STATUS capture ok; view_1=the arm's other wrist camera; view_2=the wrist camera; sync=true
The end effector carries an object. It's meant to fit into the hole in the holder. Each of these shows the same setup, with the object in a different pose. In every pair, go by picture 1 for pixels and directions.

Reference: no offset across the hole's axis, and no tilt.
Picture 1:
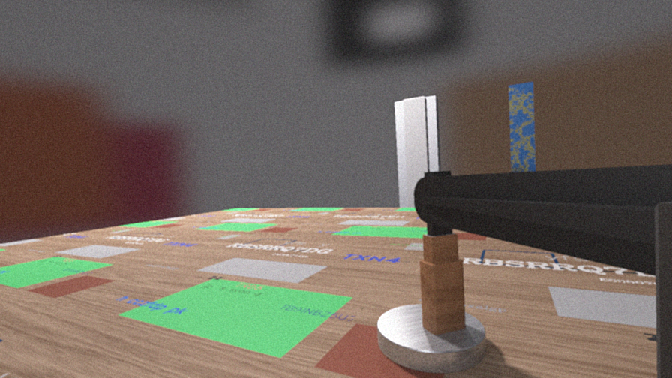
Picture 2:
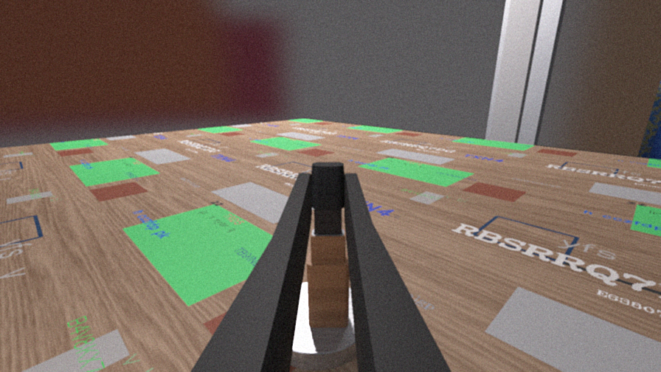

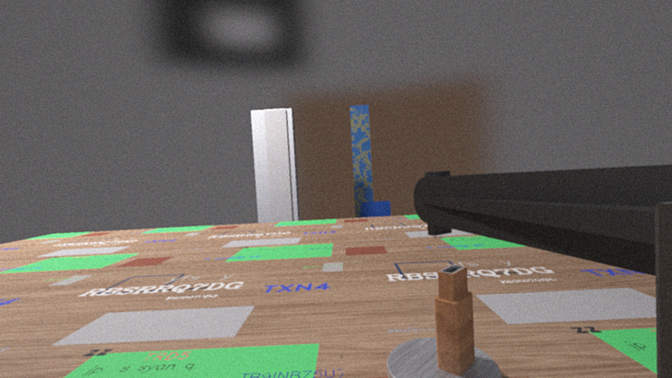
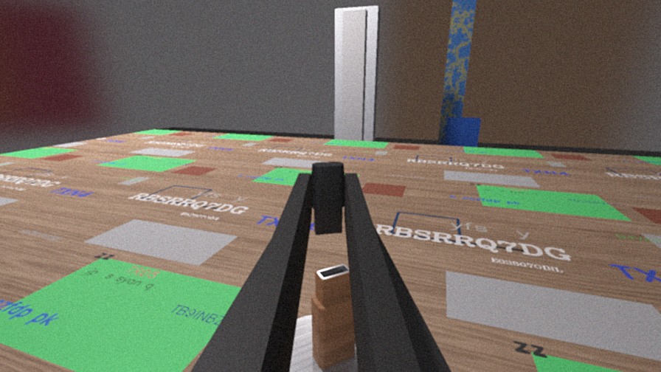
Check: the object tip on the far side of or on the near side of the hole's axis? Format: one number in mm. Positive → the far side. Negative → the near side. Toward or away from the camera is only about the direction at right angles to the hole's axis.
3

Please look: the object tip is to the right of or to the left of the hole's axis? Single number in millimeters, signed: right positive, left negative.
-5

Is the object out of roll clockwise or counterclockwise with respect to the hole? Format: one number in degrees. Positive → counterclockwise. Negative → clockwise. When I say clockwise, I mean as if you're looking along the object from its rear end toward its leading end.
-16

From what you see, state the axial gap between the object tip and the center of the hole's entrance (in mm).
17 mm
